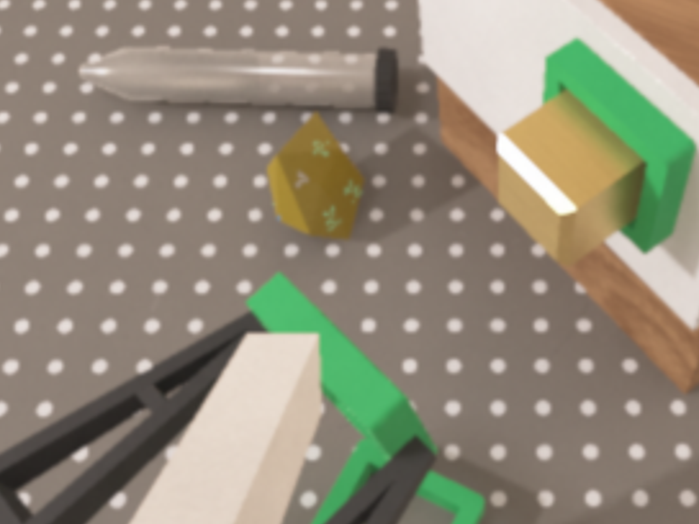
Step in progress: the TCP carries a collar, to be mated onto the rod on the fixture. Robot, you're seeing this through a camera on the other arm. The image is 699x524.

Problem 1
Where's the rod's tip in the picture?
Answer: x=527, y=207
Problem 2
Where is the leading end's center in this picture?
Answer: x=361, y=364
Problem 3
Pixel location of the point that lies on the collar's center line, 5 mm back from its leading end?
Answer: x=342, y=383
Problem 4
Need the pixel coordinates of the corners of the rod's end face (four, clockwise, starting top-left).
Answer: x=498, y=150, x=560, y=213, x=555, y=261, x=498, y=201
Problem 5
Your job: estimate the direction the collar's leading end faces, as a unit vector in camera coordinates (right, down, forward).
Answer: [0.70, -0.65, 0.30]
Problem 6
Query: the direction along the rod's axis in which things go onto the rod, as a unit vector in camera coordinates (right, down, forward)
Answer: [0.77, -0.52, 0.37]
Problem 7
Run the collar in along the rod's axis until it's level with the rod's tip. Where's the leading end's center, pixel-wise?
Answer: x=540, y=236
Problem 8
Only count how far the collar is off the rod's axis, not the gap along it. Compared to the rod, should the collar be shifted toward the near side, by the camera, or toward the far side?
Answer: Toward the near side, 4 mm.
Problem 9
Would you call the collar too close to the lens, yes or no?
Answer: No
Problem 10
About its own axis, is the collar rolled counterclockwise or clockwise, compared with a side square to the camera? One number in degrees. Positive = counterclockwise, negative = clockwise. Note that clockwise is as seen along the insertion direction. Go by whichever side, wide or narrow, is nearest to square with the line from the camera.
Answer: 23
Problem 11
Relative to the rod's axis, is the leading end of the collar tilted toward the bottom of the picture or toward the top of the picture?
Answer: up
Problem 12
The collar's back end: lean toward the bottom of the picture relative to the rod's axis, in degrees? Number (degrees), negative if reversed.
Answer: 8
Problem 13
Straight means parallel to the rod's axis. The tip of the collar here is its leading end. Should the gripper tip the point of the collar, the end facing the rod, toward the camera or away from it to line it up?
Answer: Away from it
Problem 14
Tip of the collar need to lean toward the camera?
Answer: No
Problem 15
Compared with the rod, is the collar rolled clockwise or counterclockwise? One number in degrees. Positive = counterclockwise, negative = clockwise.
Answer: 1
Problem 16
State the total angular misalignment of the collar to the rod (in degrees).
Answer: 10
